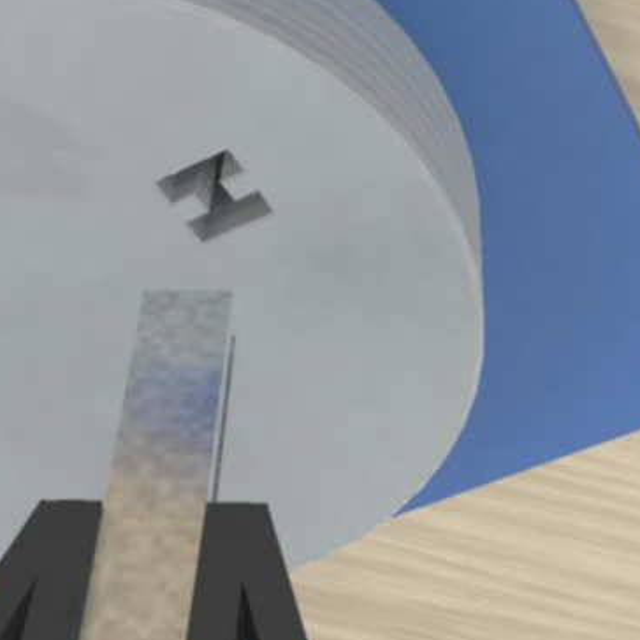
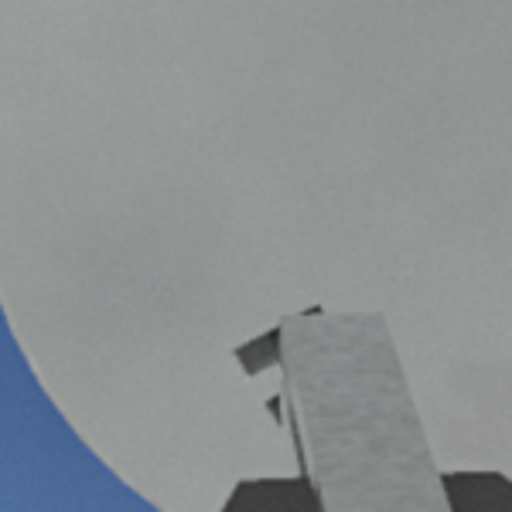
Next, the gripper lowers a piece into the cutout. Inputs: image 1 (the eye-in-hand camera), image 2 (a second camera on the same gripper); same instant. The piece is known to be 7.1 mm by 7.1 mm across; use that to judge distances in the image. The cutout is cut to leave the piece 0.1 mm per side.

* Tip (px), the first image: (191, 324)
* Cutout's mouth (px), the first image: (214, 198)
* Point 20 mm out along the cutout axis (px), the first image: (190, 356)
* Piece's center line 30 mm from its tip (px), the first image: (149, 608)
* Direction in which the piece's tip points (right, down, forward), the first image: [-0.01, -0.70, 0.72]
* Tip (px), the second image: (331, 361)
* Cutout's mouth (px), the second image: (299, 367)
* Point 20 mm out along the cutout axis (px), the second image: (327, 474)
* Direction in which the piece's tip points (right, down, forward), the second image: [-0.01, -0.38, 0.92]
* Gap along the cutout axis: 11 mm
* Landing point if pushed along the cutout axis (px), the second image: (315, 309)
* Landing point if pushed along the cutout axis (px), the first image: (204, 242)

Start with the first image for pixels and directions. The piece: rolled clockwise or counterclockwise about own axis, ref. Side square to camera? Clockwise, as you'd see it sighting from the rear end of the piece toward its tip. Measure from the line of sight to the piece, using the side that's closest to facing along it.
Counterclockwise

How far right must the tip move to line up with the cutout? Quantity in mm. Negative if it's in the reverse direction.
0

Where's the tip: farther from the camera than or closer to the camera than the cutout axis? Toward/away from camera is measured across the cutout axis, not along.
Farther

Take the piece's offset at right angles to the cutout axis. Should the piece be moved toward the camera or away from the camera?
toward the camera

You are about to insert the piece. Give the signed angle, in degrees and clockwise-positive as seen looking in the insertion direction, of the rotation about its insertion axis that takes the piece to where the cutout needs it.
-29°

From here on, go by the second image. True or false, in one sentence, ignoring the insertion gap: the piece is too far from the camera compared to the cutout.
False, it is not too far from the camera.
